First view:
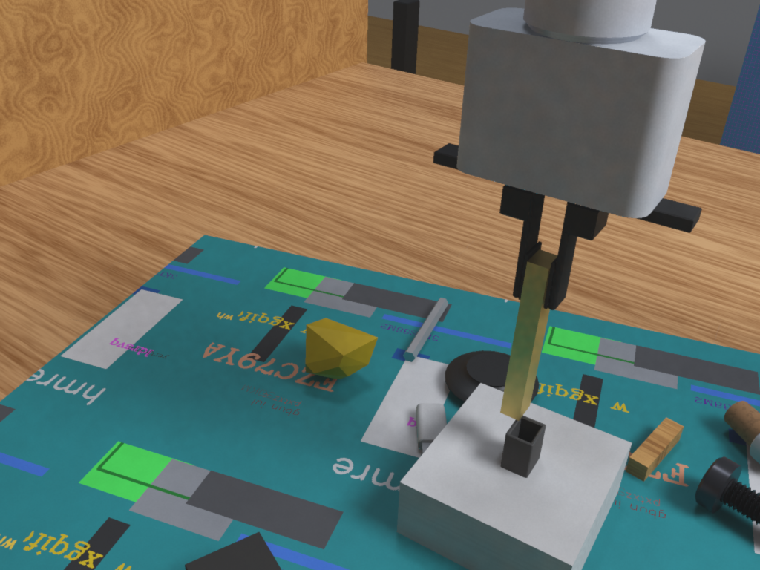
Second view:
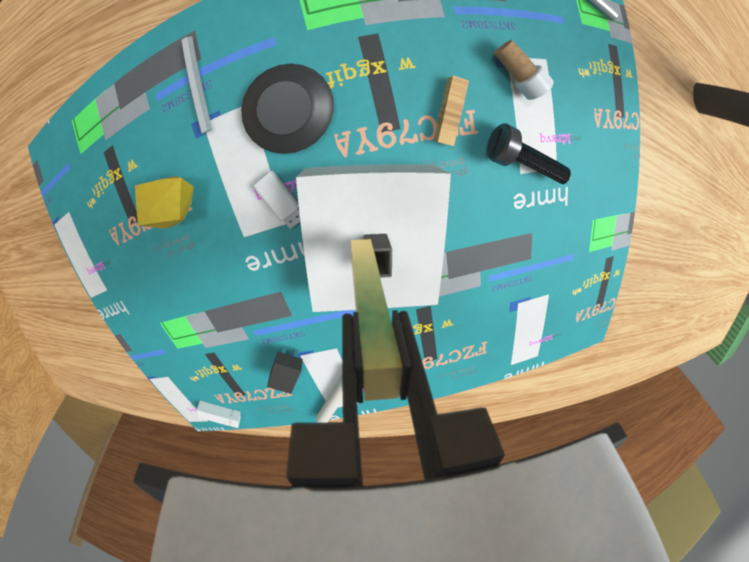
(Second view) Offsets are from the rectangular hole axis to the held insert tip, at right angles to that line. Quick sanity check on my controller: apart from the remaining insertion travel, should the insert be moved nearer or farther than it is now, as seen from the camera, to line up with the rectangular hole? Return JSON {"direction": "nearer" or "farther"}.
{"direction": "farther"}

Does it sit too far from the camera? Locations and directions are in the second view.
No.

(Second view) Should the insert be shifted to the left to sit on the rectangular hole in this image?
No

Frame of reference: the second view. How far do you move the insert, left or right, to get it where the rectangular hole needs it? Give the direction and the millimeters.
8.9 mm right
